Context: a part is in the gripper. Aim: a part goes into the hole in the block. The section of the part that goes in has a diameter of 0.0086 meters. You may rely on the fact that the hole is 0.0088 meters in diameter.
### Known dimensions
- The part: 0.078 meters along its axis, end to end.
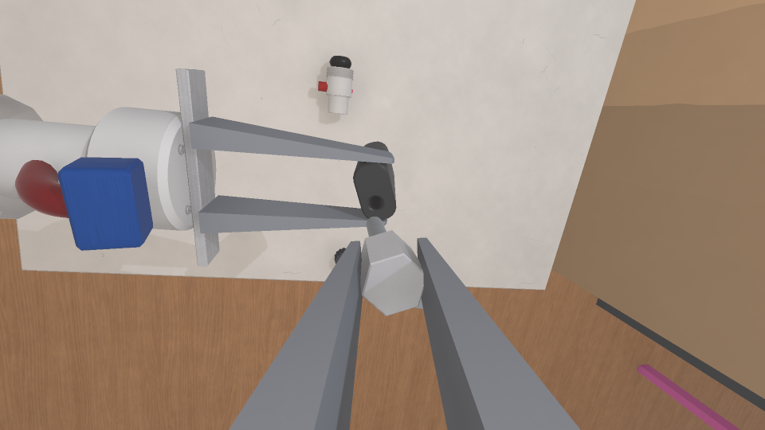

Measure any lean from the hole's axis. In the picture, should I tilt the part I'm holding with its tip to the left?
No
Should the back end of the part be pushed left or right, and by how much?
Left, 5.8°
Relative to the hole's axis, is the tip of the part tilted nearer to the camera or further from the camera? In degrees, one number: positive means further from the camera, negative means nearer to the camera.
+11.4
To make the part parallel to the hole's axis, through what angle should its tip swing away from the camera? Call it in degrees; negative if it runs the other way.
-11.4
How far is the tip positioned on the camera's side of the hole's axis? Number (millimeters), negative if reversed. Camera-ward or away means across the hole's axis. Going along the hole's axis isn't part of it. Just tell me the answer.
-1.8
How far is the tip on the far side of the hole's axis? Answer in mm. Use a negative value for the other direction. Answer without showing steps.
+1.8
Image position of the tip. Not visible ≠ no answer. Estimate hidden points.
(374, 223)
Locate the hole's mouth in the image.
(375, 203)
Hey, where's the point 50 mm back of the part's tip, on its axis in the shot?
(384, 255)
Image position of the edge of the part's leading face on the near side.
(374, 218)
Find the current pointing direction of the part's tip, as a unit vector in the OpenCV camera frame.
[-0.11, -0.22, 0.97]
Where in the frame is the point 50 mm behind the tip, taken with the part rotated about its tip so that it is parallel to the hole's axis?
(369, 277)
